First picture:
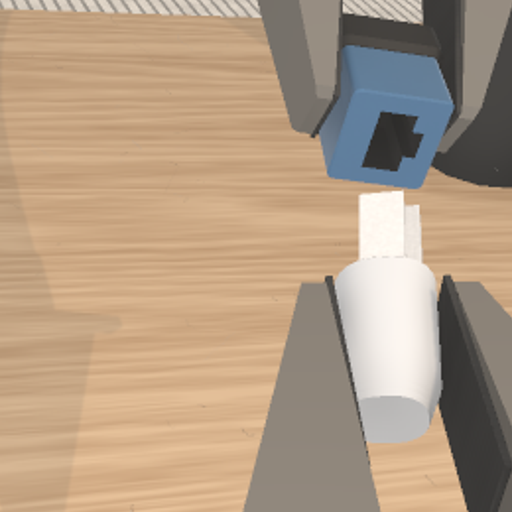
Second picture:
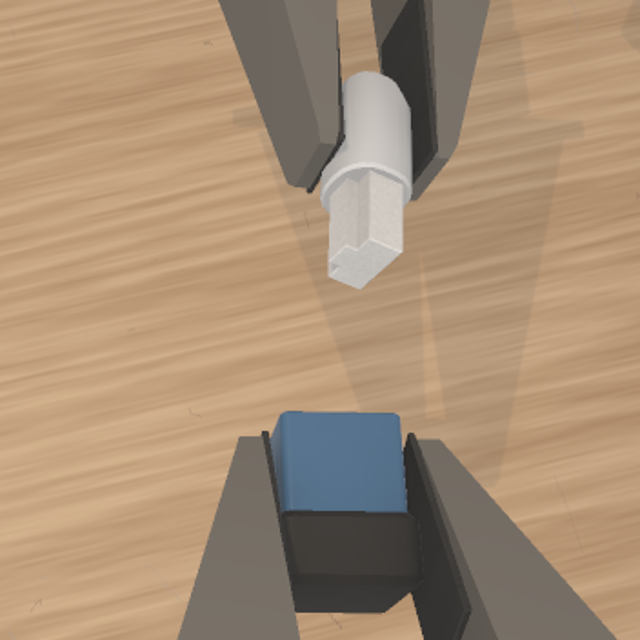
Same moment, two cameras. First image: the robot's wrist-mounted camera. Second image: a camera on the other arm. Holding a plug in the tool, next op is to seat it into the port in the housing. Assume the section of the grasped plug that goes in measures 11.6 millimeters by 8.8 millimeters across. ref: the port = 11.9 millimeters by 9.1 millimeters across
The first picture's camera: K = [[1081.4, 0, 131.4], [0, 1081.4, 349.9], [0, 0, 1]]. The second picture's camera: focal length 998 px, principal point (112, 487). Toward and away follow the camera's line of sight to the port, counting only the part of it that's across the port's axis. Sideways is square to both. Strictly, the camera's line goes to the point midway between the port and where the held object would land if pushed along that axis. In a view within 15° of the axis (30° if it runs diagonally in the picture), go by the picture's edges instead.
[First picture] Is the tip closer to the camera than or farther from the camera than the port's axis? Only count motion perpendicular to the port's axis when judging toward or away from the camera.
Closer
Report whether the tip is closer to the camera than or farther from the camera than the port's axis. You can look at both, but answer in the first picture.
Closer
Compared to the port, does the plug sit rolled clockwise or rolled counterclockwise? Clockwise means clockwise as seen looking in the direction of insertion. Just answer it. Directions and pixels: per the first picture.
Counterclockwise
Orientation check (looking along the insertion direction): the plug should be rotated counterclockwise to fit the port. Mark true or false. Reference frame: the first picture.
False
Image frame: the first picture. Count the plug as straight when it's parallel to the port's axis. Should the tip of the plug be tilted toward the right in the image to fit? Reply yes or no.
no
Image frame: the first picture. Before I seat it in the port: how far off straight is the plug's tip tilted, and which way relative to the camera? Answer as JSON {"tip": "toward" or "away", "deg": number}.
{"tip": "toward", "deg": 4}
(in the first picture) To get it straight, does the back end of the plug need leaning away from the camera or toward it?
Toward the camera
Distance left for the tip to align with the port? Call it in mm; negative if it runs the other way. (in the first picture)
-4.1
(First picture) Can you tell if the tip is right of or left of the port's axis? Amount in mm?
4.1 mm left
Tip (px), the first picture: (384, 218)
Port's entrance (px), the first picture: (389, 142)
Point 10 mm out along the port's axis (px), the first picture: (398, 173)
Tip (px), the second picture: (364, 265)
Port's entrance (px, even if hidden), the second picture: (328, 434)
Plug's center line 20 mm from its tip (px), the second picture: (365, 176)
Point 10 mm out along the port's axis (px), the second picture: (325, 377)
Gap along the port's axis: 29.0 mm
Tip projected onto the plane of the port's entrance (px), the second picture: (376, 426)
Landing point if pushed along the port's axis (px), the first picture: (358, 120)
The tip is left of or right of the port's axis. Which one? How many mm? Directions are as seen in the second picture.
7.4 mm right
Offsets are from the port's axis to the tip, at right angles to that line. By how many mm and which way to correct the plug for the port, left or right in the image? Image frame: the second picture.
7.4 mm left
